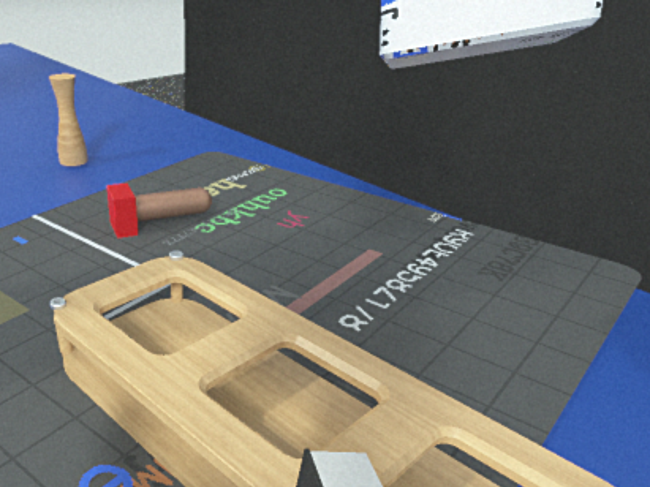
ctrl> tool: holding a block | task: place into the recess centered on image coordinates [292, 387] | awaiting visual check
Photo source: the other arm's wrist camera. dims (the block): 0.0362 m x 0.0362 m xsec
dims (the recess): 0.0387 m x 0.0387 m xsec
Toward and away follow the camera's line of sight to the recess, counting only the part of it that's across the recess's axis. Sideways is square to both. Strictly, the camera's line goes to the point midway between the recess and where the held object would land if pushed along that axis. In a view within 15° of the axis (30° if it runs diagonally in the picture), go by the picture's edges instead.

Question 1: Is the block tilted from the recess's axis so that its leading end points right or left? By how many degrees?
right, 11.4°

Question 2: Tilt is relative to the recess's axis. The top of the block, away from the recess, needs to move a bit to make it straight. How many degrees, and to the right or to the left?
11.4° to the right

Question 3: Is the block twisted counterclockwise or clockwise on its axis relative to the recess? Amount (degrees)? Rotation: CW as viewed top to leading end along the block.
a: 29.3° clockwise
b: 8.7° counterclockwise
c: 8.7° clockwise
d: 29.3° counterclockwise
d

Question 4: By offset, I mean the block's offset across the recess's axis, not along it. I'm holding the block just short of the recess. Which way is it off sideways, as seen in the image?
Right.

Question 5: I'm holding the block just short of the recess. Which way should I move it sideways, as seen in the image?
Left.

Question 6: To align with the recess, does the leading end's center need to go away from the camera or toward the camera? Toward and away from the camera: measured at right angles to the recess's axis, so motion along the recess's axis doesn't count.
toward

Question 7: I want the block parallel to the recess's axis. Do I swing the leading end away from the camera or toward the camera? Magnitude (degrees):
away, 13.0°

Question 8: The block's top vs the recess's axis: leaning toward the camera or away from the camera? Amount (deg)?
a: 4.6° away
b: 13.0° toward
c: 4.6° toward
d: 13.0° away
d
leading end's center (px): (475, 50)
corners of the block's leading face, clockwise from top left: (384, 59), (594, 24), (554, 42), (392, 69)
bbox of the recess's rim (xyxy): [198, 333, 389, 458]
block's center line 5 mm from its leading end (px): (477, 23)
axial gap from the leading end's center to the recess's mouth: 82.3 mm
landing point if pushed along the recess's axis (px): (385, 356)
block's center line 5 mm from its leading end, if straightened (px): (483, 22)
